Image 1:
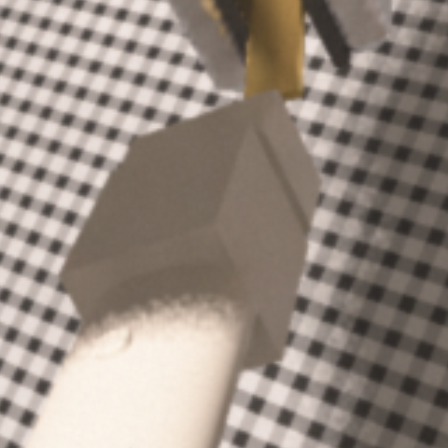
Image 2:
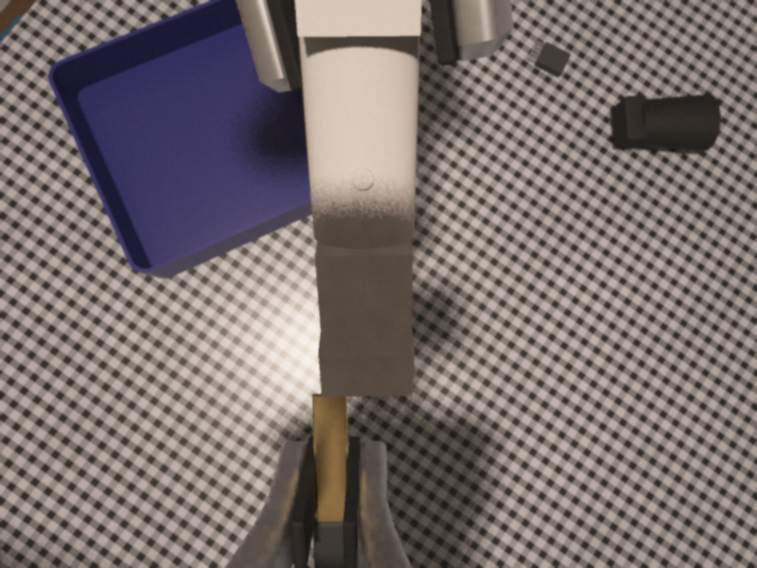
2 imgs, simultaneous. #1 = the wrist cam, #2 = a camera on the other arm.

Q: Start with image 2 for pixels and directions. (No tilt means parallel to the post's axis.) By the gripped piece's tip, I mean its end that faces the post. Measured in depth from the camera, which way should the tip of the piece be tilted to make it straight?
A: Toward the camera
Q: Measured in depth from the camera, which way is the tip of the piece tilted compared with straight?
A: Away from the camera
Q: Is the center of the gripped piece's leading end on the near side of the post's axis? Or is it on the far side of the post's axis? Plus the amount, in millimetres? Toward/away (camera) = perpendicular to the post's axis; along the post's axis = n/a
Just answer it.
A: far side, 4 mm
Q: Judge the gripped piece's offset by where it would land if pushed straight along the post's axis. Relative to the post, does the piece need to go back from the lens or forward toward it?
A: Forward toward the lens, 4 mm.
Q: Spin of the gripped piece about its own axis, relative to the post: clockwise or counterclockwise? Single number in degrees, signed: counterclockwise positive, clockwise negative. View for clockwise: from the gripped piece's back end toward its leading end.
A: +1
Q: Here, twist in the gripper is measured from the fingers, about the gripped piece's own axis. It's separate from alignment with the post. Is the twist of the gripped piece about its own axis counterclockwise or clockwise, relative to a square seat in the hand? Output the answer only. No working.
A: counterclockwise
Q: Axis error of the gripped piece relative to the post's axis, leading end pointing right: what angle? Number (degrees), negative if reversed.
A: +1
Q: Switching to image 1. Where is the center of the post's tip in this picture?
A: (272, 101)
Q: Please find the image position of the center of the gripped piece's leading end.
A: (226, 161)
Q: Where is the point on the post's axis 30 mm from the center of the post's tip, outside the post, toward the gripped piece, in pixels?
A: (258, 312)
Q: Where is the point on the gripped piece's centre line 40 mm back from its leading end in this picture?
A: (146, 379)
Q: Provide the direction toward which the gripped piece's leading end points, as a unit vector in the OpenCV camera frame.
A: [0.20, -0.36, 0.91]
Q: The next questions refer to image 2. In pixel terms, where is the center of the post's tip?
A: (329, 394)
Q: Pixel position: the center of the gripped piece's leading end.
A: (367, 376)
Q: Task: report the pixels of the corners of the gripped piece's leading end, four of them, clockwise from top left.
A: (324, 357), (408, 356), (413, 396), (320, 398)
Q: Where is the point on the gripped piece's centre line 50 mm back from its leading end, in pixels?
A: (361, 118)
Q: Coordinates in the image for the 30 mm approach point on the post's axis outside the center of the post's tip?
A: (325, 240)
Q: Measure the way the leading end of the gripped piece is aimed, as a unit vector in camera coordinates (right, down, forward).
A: [0.01, 0.86, 0.51]
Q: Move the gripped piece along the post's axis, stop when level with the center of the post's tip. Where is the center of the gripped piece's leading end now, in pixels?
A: (367, 384)
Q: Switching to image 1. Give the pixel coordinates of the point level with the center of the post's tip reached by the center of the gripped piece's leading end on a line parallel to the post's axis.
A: (227, 149)
